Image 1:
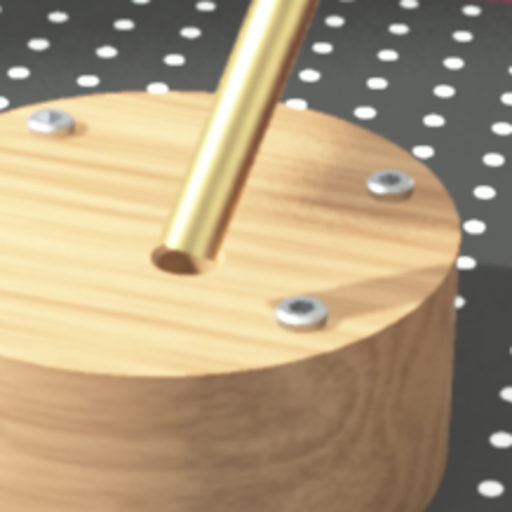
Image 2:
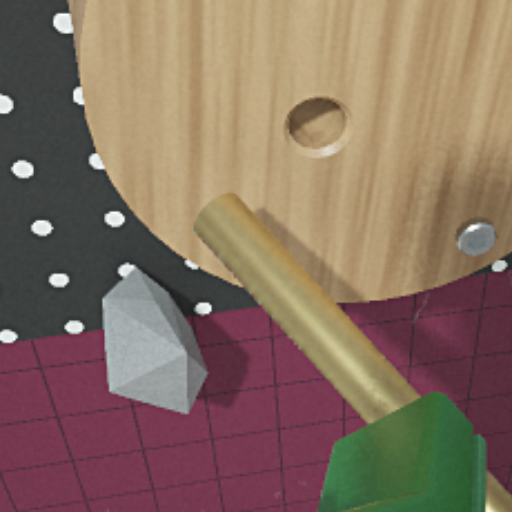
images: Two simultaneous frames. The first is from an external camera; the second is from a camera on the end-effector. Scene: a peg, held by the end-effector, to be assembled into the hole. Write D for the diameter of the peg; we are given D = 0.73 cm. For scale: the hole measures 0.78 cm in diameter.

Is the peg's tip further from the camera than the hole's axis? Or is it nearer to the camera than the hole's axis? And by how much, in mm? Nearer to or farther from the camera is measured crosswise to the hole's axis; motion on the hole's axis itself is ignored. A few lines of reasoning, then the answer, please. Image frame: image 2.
Image 2: tip at (216, 214), hole at (318, 127)
Image 1: tip at (187, 250), hole at (187, 257)
Let g be the gap along the axis, d the offset away from image 2's camera, and s the offset to the right in image 2
s ≈ -15.8 mm
In image 2 it looks 6.2 mm out along the axis: 0.61 g + 0.79 d + 0.07 s = 6.2
In image 1 it looks 0.8 mm out along the axis: 0.87 g - 0.05 d + 0.5 s = 0.8
Solving: g = 10.1 mm, d = 1.5 mm
Answer: 1.5 mm further
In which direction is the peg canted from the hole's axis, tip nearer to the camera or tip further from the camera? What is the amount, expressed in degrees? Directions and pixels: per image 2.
21° nearer
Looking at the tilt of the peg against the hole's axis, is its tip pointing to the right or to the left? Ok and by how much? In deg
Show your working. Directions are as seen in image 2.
Tip at (216, 214)
30 mm back along its center line: (369, 383)
If it were straight, that would be at (257, 390)
The difference has a component of 108.8 px to the right
At about 8.41 px/mm, that's 108.8 / 8.41 = 12.9 mm
Its rear end leans asin(12.9 / 30) = 25° that way, so its tip points to the left
Answer: 25° left
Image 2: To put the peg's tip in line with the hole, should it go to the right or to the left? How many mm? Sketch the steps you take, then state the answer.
Tip at (216, 214), hole at (318, 127)
Gap along the axis ≈ 10.2 mm
Pushed straight in, it lands at (204, 163)
Its miss has a component of 119.5 px to the left
Scale that way ≈ 7.55 px/mm
Offset = 119.5 / 7.55 = 15.8 mm
Answer: 15.8 mm right
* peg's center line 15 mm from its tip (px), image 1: (232, 135)
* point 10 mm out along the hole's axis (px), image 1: (187, 189)
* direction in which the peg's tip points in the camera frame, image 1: [-0.36, 0.93, -0.02]
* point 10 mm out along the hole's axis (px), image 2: (334, 176)
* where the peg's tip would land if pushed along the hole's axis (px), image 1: (187, 322)
